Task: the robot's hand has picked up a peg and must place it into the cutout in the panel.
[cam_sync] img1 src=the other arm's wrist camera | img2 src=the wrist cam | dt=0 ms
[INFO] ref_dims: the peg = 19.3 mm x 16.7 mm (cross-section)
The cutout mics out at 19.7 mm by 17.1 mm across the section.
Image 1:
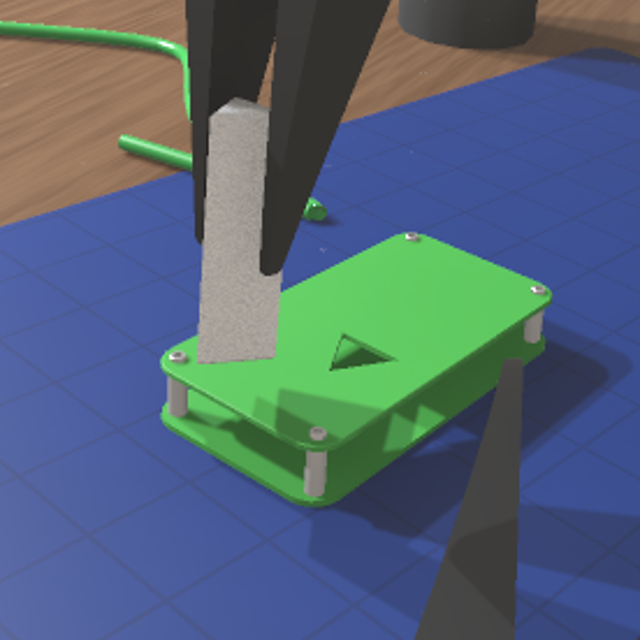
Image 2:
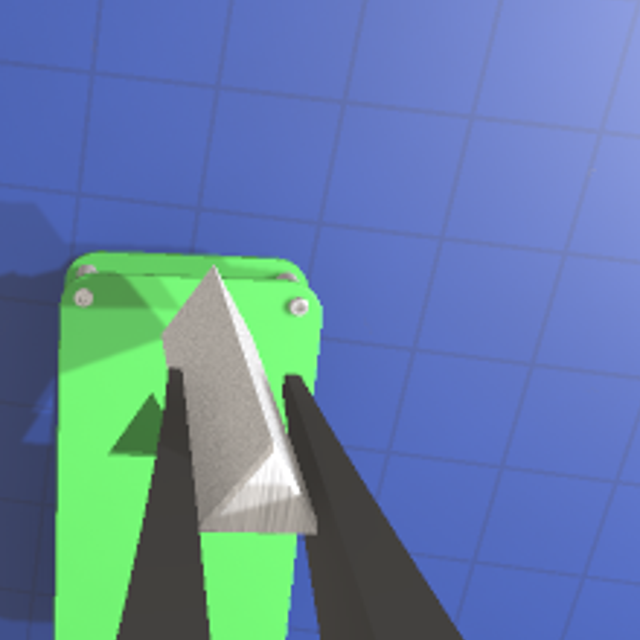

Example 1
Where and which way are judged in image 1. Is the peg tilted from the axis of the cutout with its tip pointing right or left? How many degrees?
2 deg left
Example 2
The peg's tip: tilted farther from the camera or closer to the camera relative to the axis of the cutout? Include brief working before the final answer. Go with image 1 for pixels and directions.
If it were straight, the peg would be seen about 58° from end-on
It's seen about 65° from end-on
Its tail end leans 65 - 58 = 7° farther from the camera, so its tip points closer to the camera
Answer: closer
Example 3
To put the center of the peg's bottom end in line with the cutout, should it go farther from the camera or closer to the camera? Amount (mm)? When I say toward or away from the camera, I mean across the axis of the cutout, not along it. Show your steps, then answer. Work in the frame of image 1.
Image 1: tip at (230, 353), cutout at (357, 354)
Image 2: tip at (208, 310), cutout at (149, 435)
Let g be the gap along the axis, d the offset away from image 1's camera, and s the offset to the right in image 1
s ≈ -32.0 mm
In image 1 it looks -1.8 mm out along the axis: 0.85 g + 0.53 d + 0.03 s = -1.8
In image 2 it looks 13.3 mm across the axis (right is positive): 0.59 d - 0.81 s = 13.3
Solving: g = 12.3 mm, d = -21.4 mm
Answer: 21.4 mm farther
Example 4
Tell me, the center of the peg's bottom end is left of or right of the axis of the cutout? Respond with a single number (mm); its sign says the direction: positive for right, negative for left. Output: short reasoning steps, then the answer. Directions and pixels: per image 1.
Tip at (230, 353), cutout at (357, 354)
Gap along the axis ≈ 12.3 mm
Pushed straight in, it lands at (229, 395)
Its miss has a component of 125.3 px left
Scale that way ≈ 3.92 px/mm
Offset = 125.3 / 3.92 = 32.0 mm
Answer: -32.0
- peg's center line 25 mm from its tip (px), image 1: (236, 257)
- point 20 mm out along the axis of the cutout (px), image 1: (361, 288)
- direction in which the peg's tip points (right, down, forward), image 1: [-0.11, 0.95, 0.31]
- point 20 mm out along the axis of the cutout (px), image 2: (151, 481)
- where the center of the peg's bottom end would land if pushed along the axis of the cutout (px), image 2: (204, 291)
